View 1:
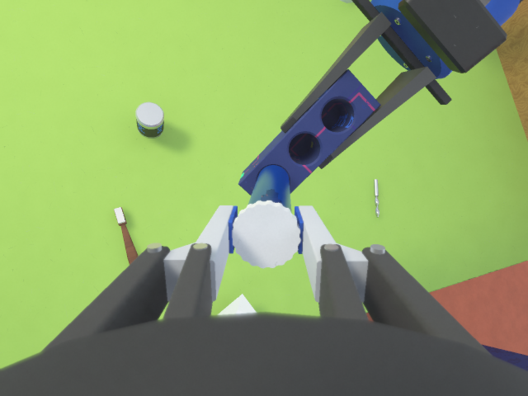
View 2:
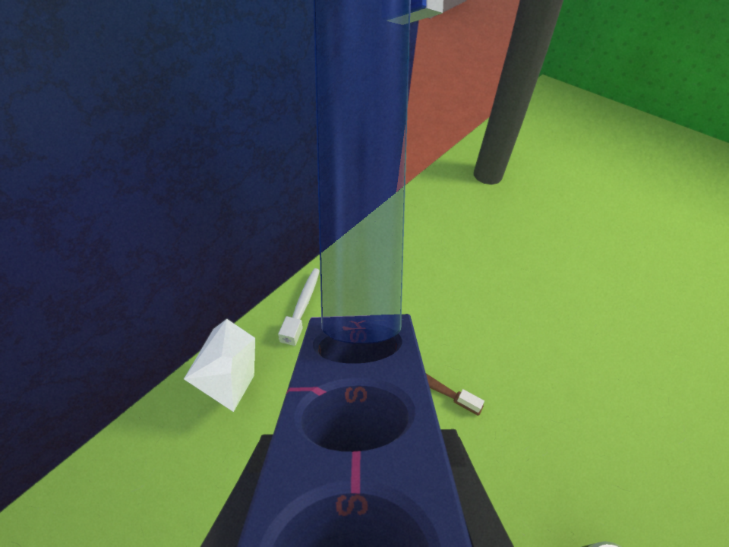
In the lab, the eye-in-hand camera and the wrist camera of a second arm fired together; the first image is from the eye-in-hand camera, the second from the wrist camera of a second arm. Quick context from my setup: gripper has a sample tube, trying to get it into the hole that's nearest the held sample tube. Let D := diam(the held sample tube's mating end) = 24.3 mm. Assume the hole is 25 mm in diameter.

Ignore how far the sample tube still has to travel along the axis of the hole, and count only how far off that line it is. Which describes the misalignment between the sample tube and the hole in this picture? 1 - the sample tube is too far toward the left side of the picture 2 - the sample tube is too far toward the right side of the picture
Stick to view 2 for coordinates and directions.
2
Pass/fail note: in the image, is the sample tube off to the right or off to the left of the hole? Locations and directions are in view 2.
Off to the right
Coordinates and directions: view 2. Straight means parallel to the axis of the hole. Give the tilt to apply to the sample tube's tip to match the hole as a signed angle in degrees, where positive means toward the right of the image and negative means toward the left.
+2°
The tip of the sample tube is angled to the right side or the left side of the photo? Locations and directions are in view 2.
It is angled to the left side.
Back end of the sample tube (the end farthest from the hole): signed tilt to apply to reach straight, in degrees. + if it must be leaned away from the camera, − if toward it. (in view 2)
-2°
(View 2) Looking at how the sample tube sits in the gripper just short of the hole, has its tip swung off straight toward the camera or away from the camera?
Its tip has swung 2° toward the camera.
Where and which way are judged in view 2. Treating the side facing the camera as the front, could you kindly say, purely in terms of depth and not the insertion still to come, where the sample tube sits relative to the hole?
In front of it
